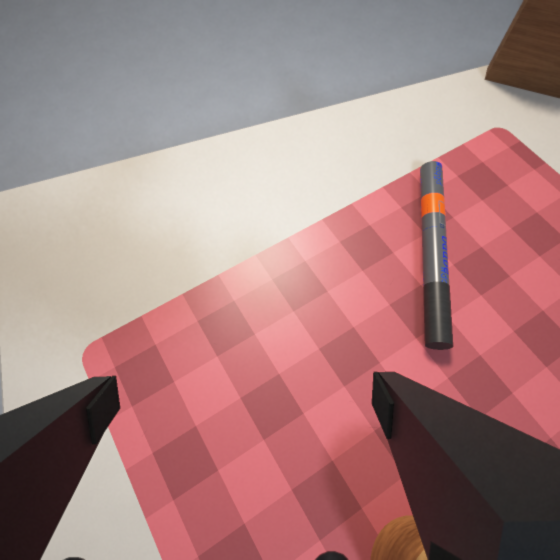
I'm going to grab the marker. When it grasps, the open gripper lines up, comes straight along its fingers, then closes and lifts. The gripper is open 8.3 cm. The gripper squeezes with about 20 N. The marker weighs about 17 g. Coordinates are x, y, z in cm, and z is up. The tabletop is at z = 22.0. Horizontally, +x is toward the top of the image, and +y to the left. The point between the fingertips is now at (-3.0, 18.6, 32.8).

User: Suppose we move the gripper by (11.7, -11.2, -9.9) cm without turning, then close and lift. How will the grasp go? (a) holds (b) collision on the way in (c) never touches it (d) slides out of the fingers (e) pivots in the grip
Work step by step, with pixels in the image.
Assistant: Open fingertips: (364, 240) and (484, 239)
Their height above the table: 0.9 cm
Way in: clear.
The fingers overlap it by 1.5 cm from their tips.
Width at the pads: 1.6 cm
Once gripped, the pads press on it about 5° from head-on.
Weight: about 17 g
Center of mass: (434, 247)
The pads can hold that.
Answer: a
